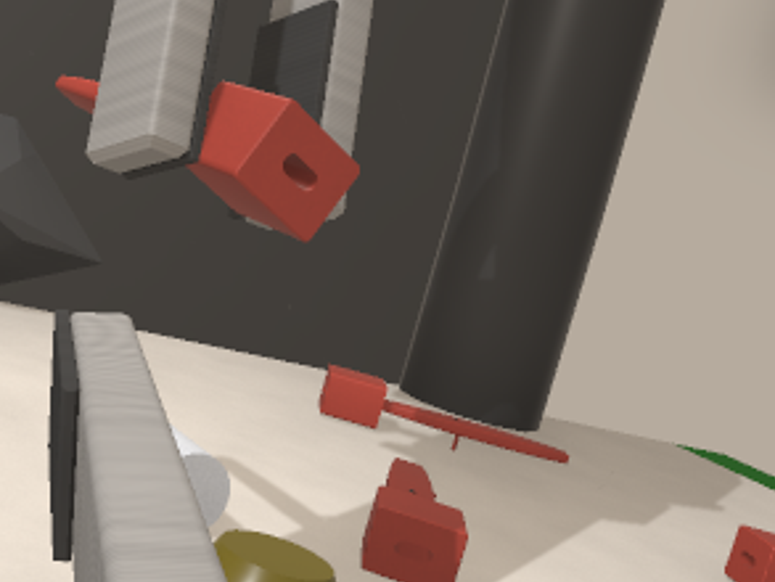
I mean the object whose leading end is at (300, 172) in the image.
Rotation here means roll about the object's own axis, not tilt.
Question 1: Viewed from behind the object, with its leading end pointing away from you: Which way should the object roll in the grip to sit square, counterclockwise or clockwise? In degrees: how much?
clockwise, 18°
